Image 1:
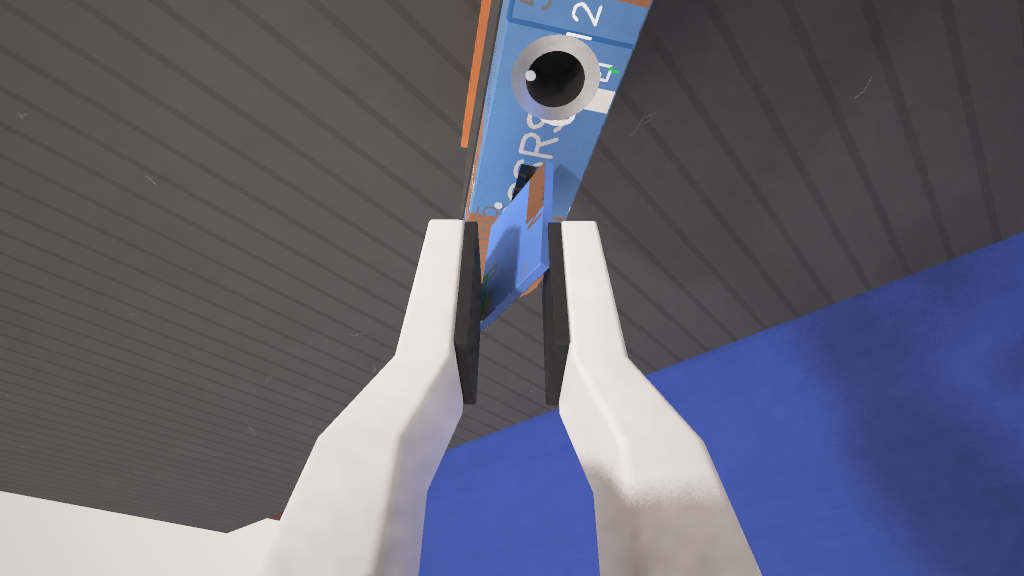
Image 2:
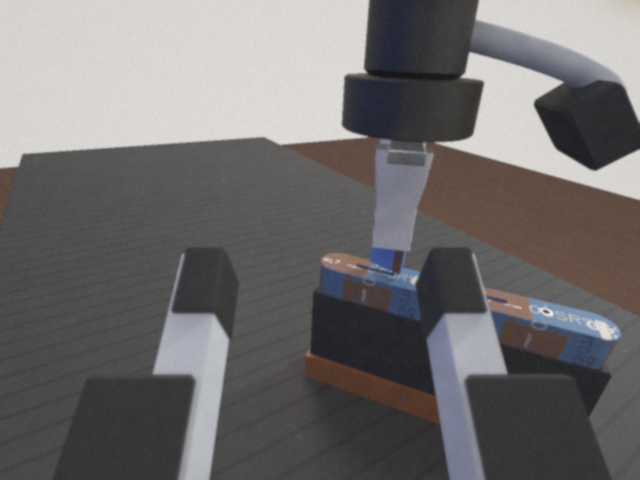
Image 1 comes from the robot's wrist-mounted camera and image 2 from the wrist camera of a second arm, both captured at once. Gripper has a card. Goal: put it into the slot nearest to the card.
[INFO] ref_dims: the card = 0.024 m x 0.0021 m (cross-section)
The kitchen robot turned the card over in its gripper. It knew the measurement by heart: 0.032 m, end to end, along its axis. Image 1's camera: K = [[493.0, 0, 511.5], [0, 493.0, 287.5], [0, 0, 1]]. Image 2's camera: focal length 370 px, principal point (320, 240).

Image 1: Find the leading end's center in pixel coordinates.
(520, 197)

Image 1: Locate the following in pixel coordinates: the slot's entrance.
(518, 208)

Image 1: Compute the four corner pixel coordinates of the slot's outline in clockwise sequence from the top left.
(521, 163), (540, 167), (515, 245), (499, 243)

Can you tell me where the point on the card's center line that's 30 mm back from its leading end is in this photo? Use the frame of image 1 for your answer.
(510, 292)

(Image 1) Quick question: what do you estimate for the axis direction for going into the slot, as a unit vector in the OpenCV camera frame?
[0.00, -0.77, 0.63]

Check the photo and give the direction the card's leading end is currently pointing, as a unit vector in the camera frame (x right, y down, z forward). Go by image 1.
[0.08, -0.75, 0.66]

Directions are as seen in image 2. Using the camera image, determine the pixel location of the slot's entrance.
(375, 269)

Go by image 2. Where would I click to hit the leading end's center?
(384, 267)

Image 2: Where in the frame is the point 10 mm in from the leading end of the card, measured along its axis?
(387, 253)

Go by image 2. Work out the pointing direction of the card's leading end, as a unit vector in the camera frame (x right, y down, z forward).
[-0.10, 0.91, 0.39]

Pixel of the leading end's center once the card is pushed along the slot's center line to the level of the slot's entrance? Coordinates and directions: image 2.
(384, 271)

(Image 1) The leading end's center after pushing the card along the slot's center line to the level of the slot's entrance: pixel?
(520, 188)

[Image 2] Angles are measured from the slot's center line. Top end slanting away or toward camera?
away

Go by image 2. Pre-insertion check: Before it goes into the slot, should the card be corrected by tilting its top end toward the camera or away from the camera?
Its top end should be tilted 4° toward the camera.

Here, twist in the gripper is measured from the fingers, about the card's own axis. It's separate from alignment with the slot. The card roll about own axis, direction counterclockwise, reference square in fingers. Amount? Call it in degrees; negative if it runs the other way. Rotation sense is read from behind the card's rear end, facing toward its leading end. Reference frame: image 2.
-32

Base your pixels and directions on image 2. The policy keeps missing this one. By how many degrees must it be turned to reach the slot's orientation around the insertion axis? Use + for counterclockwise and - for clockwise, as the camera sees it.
20°

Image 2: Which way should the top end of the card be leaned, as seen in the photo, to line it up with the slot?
Left

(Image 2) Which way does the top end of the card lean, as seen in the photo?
Right

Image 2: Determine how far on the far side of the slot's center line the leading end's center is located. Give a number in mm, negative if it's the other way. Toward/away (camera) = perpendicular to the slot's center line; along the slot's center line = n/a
-0.2
